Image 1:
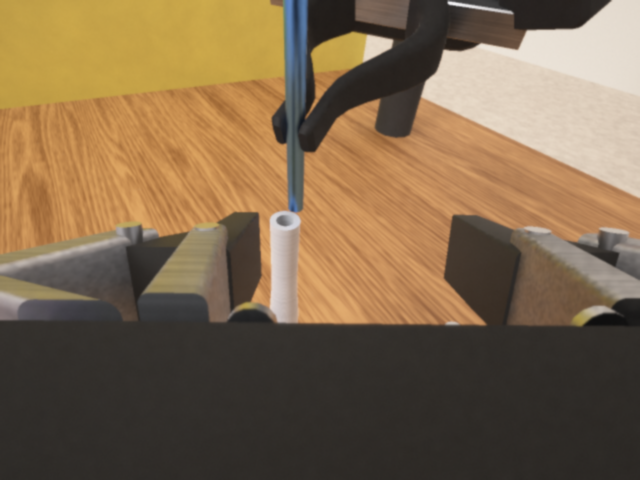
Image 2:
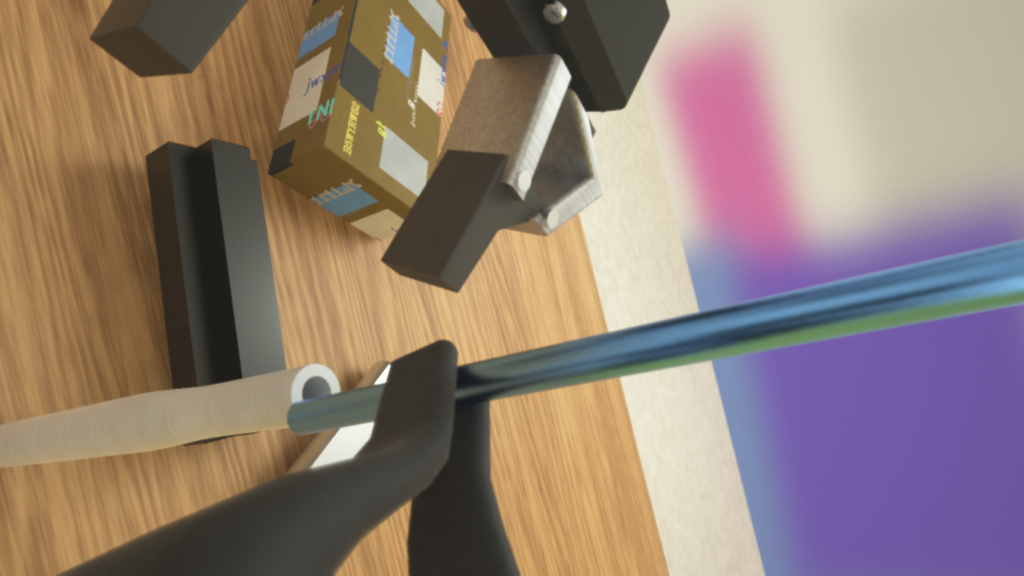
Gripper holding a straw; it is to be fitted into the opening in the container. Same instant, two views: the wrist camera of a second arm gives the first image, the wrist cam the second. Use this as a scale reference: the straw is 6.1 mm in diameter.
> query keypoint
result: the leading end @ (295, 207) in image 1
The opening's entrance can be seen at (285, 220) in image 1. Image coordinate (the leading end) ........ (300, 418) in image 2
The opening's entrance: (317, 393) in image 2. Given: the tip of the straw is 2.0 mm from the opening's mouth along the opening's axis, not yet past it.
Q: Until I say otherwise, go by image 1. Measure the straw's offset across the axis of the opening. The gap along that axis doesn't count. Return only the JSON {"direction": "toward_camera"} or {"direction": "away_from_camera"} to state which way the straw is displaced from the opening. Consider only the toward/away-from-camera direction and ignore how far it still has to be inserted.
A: {"direction": "away_from_camera"}
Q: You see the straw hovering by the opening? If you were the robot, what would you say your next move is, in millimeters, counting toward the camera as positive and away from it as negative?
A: +5.7 mm
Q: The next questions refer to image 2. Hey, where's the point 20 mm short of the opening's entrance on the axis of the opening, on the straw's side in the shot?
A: (393, 380)
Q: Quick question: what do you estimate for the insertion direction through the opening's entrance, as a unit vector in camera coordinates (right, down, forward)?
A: [-0.84, 0.21, 0.49]
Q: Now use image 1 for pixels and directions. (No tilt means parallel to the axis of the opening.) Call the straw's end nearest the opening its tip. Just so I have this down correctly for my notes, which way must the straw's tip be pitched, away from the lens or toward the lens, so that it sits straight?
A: Toward
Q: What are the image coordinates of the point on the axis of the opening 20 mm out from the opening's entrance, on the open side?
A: (285, 174)
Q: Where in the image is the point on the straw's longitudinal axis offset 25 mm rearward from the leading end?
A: (295, 150)
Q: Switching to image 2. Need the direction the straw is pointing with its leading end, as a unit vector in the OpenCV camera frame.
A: [-0.86, 0.25, 0.44]
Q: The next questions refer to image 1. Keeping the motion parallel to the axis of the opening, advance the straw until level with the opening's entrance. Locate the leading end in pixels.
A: (295, 211)
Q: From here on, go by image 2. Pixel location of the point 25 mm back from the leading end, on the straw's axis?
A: (408, 396)
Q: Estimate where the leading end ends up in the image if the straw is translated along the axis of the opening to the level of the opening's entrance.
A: (293, 419)
